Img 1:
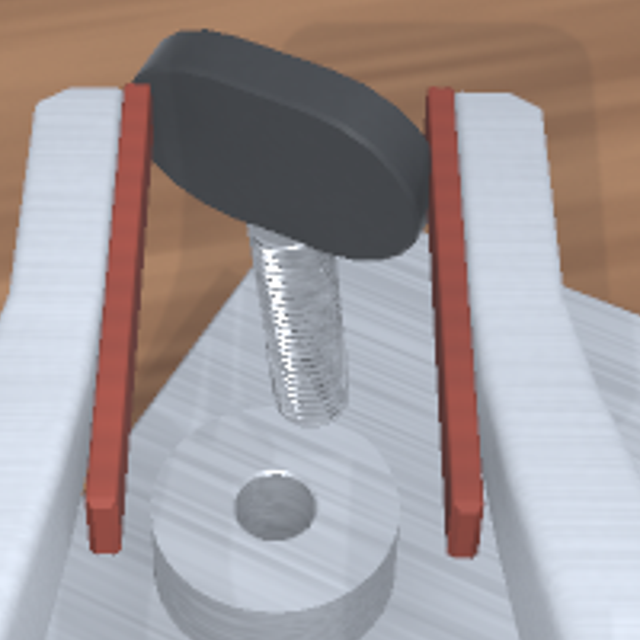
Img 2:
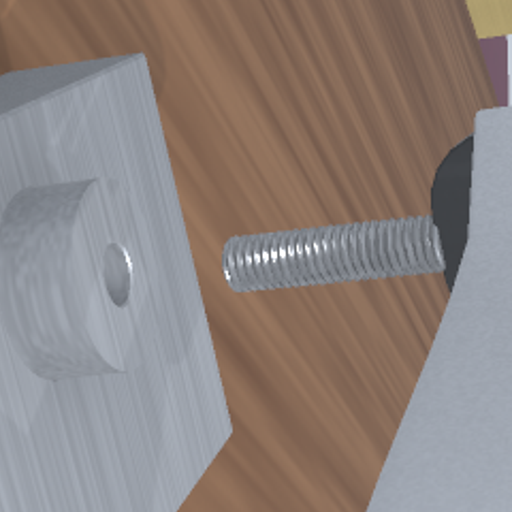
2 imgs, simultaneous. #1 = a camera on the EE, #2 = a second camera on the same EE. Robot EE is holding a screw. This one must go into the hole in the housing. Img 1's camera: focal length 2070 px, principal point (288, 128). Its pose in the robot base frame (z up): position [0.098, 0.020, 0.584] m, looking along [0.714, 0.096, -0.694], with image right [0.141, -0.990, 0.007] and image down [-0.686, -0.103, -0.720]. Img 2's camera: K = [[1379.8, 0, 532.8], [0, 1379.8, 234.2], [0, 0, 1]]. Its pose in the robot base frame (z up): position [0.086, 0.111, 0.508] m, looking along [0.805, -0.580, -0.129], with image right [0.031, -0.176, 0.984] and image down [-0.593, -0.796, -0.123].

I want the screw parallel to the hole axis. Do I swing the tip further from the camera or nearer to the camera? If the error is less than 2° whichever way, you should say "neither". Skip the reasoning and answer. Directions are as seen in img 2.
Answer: Nearer
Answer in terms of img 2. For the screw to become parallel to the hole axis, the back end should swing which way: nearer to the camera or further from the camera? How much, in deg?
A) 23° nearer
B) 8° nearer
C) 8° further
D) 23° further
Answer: C
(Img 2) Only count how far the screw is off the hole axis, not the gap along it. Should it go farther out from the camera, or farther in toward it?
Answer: Farther in toward the camera, 4 mm.
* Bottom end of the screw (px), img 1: (312, 396)
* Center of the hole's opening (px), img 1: (275, 505)
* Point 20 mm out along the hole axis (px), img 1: (275, 342)
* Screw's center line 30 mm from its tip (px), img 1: (281, 151)
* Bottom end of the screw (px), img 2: (235, 264)
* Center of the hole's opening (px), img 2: (118, 274)
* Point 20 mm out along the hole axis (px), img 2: (308, 250)
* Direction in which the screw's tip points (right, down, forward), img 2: [-0.96, 0.10, 0.27]
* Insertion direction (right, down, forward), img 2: [-0.98, 0.12, 0.13]
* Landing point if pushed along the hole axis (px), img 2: (133, 277)
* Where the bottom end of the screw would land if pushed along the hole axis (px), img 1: (309, 482)
